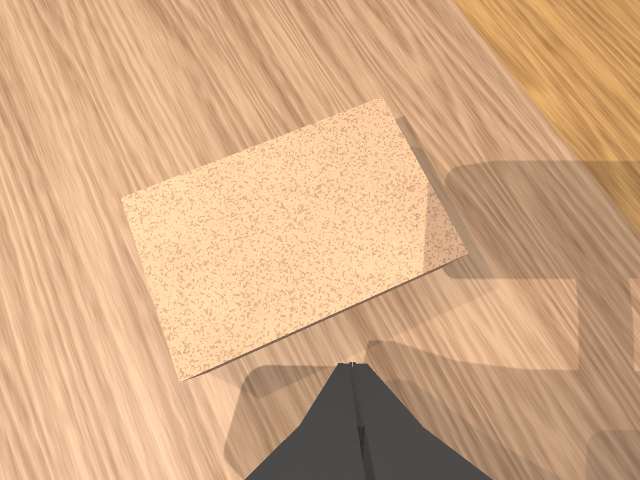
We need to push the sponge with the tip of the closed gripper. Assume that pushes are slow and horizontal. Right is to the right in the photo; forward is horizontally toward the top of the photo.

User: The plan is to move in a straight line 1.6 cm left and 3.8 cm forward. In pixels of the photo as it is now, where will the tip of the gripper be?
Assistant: [302, 257]

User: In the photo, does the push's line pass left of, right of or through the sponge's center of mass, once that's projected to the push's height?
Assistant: Through it

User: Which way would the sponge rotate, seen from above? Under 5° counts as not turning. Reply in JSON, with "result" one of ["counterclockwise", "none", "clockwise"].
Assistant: {"result": "none"}

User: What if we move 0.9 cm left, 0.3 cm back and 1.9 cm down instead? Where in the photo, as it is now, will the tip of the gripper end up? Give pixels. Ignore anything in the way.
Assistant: [323, 379]

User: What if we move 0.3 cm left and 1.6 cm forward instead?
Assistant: [341, 323]

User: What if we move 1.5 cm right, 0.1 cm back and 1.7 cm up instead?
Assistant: [413, 388]
